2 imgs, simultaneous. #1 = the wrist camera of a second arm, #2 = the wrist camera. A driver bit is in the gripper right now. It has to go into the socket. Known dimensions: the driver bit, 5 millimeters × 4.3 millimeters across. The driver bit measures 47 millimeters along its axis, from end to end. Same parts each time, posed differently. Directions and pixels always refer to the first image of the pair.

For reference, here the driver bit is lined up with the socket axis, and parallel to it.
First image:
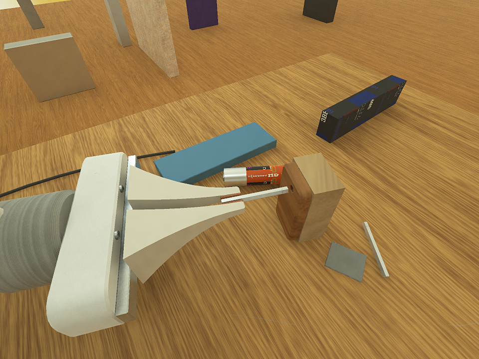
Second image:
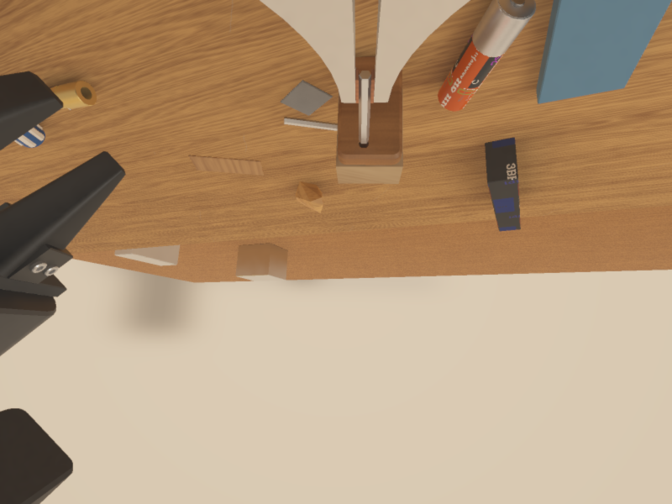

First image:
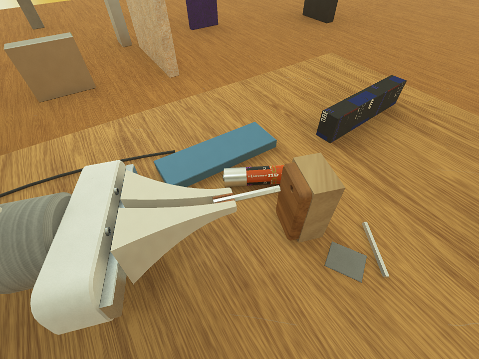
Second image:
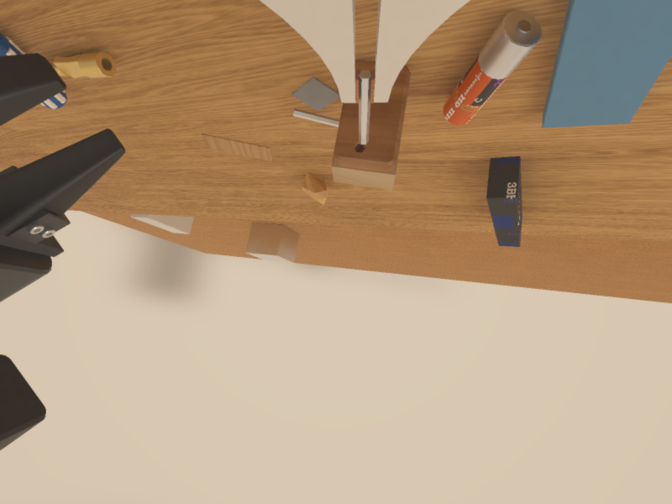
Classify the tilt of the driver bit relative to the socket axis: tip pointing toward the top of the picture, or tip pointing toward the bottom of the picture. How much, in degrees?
1° up
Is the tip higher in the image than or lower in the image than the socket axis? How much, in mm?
1.8 mm higher
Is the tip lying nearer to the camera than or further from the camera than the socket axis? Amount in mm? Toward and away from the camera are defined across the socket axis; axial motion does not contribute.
0.9 mm further
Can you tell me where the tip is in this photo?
[279, 188]
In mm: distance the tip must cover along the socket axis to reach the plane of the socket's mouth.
8.0 mm

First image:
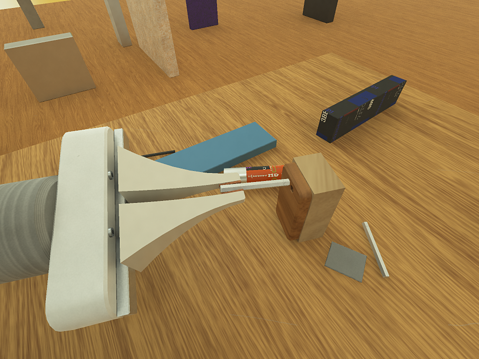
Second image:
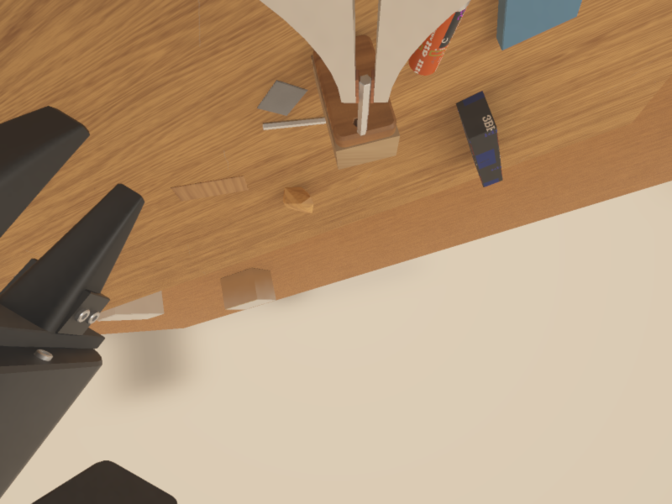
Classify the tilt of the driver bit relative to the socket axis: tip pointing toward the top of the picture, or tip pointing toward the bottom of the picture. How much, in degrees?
5° down
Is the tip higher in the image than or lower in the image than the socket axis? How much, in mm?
4.8 mm higher
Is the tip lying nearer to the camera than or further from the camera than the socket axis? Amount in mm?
6.1 mm nearer
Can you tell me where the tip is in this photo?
[288, 182]
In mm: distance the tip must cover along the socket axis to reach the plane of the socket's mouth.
3.3 mm

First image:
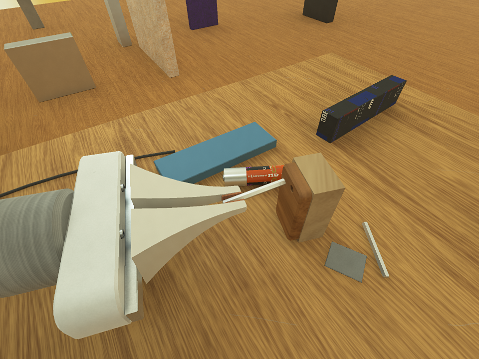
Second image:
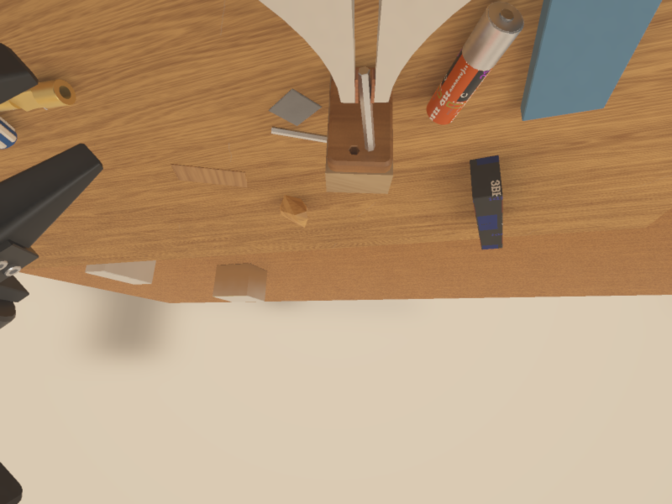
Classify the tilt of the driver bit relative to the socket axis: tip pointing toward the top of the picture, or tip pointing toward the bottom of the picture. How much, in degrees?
9° up
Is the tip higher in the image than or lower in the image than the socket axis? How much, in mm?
6.0 mm higher
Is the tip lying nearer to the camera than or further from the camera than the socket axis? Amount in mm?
5.0 mm further
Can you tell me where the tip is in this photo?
[284, 181]
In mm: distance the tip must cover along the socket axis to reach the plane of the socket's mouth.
2.1 mm

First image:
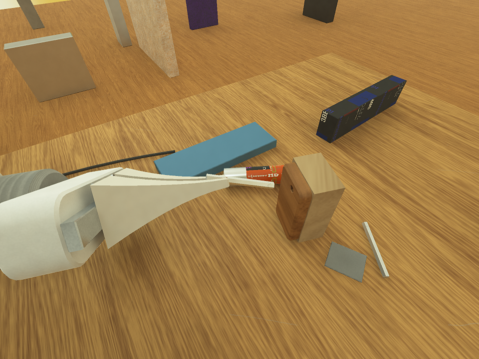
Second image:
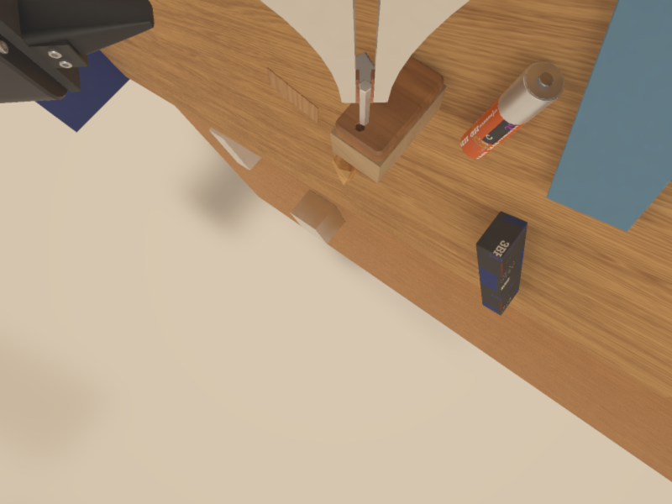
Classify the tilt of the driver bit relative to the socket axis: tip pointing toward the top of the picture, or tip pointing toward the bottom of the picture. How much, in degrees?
17° down
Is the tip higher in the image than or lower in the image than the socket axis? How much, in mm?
4.6 mm higher
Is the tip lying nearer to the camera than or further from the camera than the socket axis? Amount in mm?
0.9 mm further
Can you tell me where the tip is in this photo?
[273, 185]
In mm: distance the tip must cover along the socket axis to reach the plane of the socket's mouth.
11.9 mm
